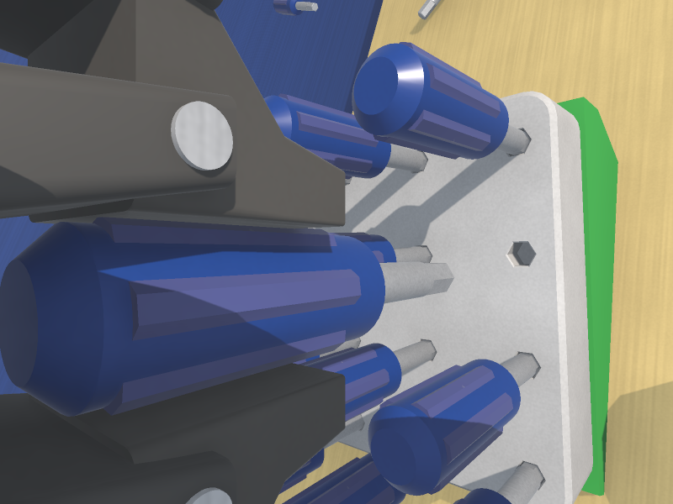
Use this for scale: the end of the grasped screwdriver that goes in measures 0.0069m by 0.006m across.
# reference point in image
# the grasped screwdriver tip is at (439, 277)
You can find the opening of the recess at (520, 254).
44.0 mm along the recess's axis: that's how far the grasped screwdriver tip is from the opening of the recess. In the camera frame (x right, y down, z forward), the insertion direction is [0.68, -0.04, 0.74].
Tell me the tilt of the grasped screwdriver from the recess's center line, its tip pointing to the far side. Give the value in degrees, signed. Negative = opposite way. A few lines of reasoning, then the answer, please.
Tip at (439, 277)
50 mm back along its center line: (259, 296)
If it were straight, that would be at (240, 311)
The difference has a component of 19.5 px to the near side
At about 4.84 px/mm, that's 19.5 / 4.84 = 4.0 mm
Its rear end leans asin(4.0 / 50) = 5° that way, so its tip points to the far side
Answer: +5
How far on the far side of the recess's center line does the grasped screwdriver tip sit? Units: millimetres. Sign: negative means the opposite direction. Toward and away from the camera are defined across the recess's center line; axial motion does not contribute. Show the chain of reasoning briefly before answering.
Tip at (439, 277), recess at (520, 254)
Gap along the axis ≈ 44.0 mm
Pushed straight in, it lands at (515, 263)
Its miss has a component of 6.4 px to the far side
Scale that way ≈ 3.56 px/mm
Offset = 6.4 / 3.56 = 1.8 mm
Answer: +1.8
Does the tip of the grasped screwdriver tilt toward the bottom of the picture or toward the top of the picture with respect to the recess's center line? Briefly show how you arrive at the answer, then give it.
Tip at (439, 277)
50 mm back along its center line: (259, 296)
If it were straight, that would be at (240, 311)
The difference has a component of 12.5 px toward the top of the picture
At about 8.22 px/mm, that's 12.5 / 8.22 = 1.5 mm
Its rear end leans asin(1.5 / 50) = 2° that way, so its tip points toward the bottom of the picture
Answer: Down
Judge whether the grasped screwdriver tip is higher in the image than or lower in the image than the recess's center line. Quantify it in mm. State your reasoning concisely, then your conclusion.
Tip at (439, 277), recess at (520, 254)
Gap along the axis ≈ 44.0 mm
Pushed straight in, it lands at (515, 263)
Its miss has a component of 8.6 px toward the bottom of the picture
Scale that way ≈ 3.5 px/mm
Offset = 8.6 / 3.5 = 2.5 mm
Answer: Lower, 2.5 mm
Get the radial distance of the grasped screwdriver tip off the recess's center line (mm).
3.0 mm
